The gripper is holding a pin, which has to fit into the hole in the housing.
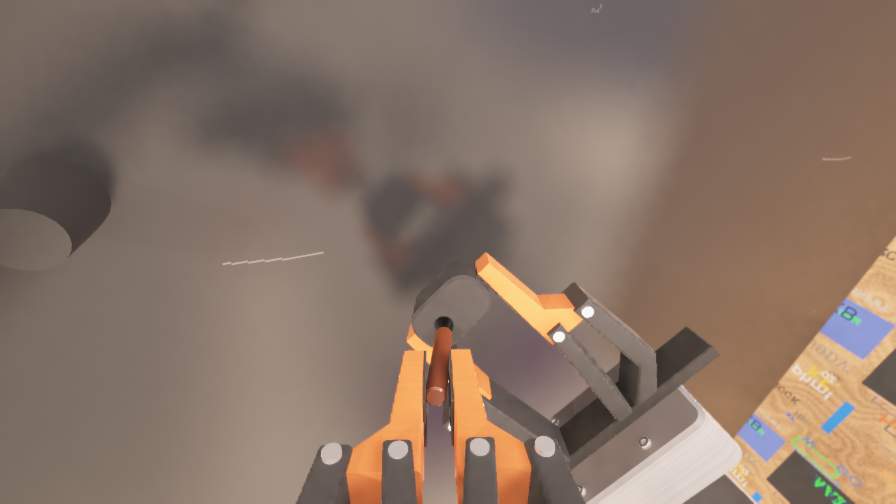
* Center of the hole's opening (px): (443, 325)
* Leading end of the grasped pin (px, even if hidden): (443, 333)
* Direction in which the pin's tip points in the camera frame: [0.05, -0.27, 0.96]
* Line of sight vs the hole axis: 26 deg
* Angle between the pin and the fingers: 9 deg
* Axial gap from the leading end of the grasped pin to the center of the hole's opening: 0.0025 m
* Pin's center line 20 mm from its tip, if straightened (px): (443, 361)
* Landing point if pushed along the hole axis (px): (443, 330)
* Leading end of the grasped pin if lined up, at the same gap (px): (443, 328)
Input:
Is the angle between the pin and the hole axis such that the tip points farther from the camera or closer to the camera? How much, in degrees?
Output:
0 deg
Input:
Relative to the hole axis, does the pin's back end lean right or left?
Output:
Left
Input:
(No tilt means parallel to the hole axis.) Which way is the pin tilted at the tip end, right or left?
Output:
Right
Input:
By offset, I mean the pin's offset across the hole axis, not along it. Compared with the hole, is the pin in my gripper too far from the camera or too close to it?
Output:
It's too far from the camera.
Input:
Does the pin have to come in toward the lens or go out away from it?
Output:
in
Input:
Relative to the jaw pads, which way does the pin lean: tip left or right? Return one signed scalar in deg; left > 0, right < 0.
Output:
-5
